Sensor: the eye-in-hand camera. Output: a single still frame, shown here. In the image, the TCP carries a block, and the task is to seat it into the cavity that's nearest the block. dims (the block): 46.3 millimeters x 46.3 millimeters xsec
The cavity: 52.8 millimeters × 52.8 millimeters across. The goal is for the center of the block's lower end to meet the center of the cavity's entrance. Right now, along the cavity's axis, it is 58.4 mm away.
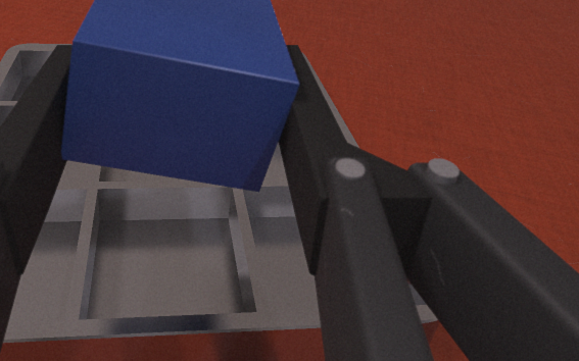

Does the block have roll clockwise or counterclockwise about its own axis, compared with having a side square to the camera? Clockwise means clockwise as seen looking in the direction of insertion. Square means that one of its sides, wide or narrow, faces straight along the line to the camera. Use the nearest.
Counterclockwise
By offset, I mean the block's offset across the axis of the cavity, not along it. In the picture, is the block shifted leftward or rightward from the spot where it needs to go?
It's shifted leftward.
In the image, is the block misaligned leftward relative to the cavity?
Yes
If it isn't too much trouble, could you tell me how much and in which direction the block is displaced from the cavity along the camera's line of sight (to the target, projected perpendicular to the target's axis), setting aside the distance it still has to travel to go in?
8 mm toward the camera
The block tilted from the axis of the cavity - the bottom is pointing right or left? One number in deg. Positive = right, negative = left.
-9
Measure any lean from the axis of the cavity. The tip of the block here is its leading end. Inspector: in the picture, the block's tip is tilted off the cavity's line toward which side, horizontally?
Left
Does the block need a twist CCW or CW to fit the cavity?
It needs a 5° twist CCW.
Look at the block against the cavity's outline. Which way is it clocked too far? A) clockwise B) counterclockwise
A
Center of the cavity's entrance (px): (167, 242)
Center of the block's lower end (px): (168, 117)
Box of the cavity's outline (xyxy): [78, 186, 256, 319]
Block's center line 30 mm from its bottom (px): (190, 19)
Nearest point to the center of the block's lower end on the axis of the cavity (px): (173, 101)
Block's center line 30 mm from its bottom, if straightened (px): (171, 16)
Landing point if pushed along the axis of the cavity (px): (163, 262)
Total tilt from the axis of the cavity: 9°
